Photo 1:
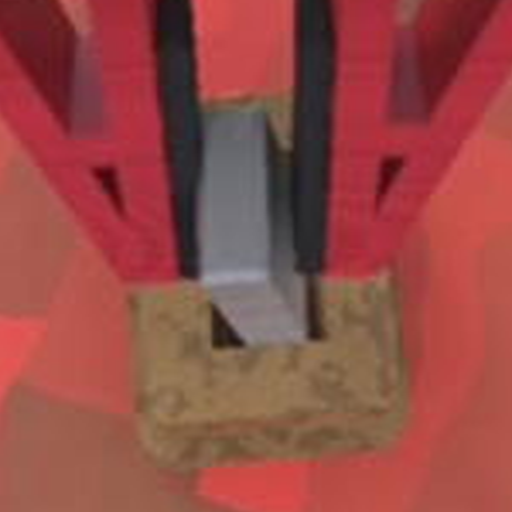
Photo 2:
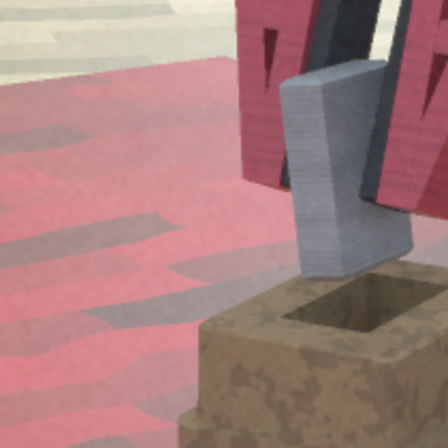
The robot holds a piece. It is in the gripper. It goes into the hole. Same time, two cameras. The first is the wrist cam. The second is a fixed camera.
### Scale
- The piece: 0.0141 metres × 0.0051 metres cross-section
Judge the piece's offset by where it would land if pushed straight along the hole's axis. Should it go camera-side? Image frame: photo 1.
No.
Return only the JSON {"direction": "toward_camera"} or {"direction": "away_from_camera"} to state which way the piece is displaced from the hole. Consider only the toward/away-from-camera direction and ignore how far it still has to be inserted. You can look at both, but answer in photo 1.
{"direction": "toward_camera"}
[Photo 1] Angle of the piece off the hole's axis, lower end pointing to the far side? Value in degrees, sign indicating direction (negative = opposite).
-1
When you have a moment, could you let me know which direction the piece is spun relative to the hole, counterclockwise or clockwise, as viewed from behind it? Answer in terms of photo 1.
Clockwise
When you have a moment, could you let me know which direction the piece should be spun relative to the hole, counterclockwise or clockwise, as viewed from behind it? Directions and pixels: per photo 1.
Counterclockwise
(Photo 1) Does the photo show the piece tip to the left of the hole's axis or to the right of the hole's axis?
right
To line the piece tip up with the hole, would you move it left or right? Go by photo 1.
left
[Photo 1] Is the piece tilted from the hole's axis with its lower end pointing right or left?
right
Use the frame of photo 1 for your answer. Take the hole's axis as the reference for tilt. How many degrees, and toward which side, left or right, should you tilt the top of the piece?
10 degrees, right
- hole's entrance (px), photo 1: (260,245)
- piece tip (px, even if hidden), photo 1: (276,271)
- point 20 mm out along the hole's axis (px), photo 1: (260,172)
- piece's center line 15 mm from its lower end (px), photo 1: (245,217)
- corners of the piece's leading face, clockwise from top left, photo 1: (254,207), (294,204), (300,337), (258,340)
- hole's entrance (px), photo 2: (368,301)
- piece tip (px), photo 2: (359,268)
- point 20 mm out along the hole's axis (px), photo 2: (371,120)
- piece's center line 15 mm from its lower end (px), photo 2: (343,128)
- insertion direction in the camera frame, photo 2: [-0.04, 0.98, 0.20]
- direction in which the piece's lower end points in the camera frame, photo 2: [0.10, 0.99, 0.11]
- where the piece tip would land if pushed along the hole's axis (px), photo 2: (358,313)
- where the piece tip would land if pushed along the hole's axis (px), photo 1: (276,285)
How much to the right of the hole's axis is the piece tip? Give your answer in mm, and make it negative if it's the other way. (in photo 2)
-1.0
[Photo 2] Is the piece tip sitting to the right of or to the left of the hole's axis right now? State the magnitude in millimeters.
1.0 mm left
